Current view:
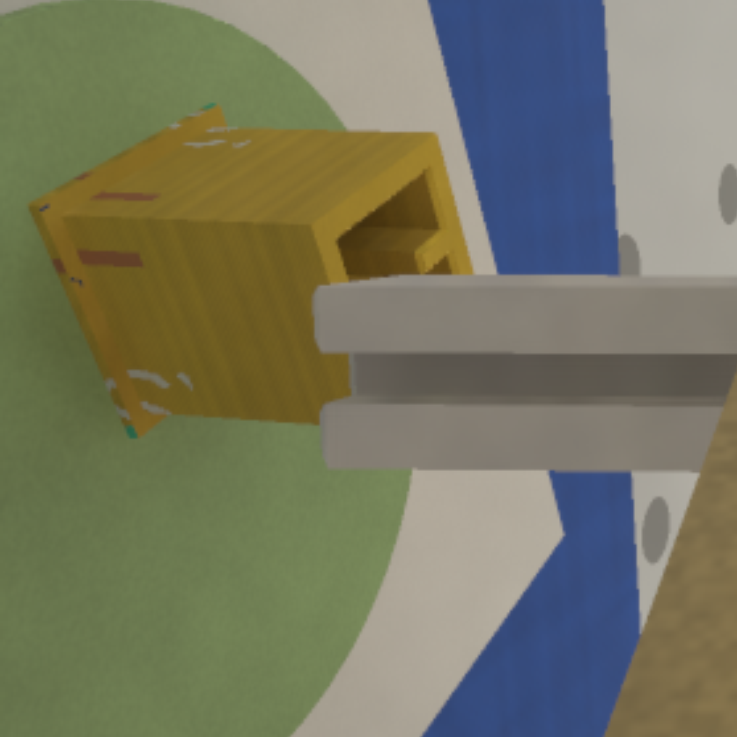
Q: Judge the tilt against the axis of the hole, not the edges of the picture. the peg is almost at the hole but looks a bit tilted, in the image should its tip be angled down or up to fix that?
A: its tip should be angled up.
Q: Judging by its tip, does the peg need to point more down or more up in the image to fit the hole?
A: up
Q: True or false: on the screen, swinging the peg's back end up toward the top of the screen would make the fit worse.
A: True
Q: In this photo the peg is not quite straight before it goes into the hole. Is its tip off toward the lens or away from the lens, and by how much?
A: Toward the lens, 8°
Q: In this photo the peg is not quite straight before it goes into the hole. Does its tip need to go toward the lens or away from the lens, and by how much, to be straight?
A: Away from the lens, 8°
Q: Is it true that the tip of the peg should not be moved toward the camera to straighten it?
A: Yes
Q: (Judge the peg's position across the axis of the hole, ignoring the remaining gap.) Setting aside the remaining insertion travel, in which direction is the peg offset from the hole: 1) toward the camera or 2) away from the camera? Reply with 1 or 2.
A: 1
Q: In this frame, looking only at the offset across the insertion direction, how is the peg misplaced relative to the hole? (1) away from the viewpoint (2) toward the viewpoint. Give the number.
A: 2
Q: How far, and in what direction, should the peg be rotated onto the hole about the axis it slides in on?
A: 24 degrees counterclockwise
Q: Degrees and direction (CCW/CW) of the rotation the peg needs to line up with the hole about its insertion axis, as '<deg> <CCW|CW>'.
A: 24 CCW
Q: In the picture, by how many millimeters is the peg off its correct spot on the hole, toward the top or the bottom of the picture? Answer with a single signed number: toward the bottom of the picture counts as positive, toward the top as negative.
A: +8.8 mm
